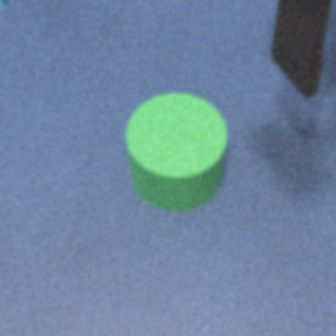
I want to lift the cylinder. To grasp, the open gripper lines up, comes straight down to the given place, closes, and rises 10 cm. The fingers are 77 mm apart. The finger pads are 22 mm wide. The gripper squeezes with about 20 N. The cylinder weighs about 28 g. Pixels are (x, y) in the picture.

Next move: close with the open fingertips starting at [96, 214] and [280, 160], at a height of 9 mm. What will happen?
It's held firmly, and lifts cleanly.
